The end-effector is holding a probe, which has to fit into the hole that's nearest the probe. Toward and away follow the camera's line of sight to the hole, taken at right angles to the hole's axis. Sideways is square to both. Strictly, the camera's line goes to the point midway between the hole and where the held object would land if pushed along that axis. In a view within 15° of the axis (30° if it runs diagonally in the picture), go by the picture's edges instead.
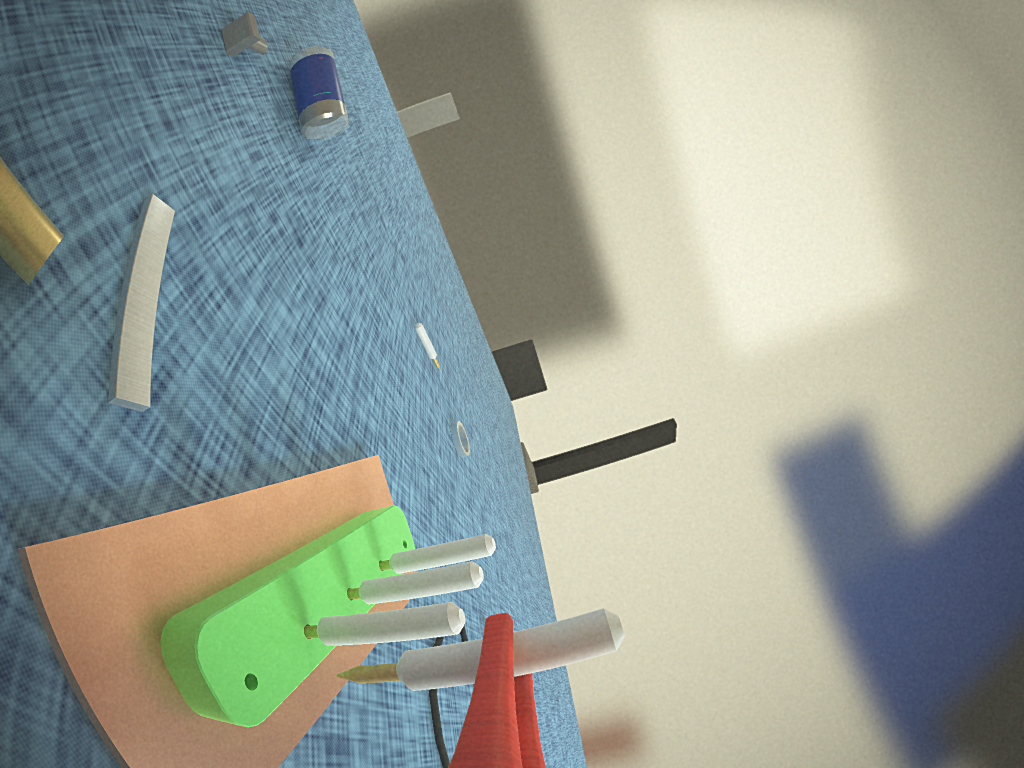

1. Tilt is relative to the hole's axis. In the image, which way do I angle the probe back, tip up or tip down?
Tip up
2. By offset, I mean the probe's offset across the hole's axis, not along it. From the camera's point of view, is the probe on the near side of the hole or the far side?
The far side.
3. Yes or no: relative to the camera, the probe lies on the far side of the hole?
Yes
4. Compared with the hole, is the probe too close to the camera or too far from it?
Too far
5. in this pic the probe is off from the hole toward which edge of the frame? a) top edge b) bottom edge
a
